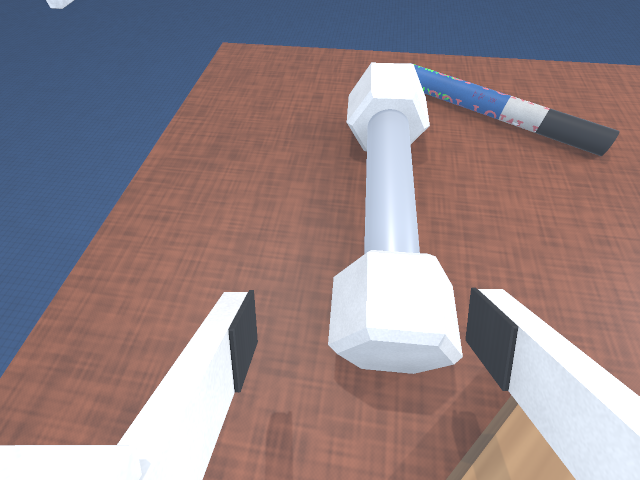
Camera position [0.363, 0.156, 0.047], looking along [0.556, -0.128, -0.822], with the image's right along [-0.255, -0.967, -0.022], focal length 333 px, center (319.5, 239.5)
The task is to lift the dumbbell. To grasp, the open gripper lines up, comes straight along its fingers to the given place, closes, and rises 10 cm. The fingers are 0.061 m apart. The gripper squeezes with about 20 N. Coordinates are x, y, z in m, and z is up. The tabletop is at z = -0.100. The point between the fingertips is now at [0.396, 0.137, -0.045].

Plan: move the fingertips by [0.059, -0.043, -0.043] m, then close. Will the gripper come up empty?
No.

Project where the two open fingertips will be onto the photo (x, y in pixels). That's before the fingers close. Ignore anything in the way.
[338, 220] and [458, 219]
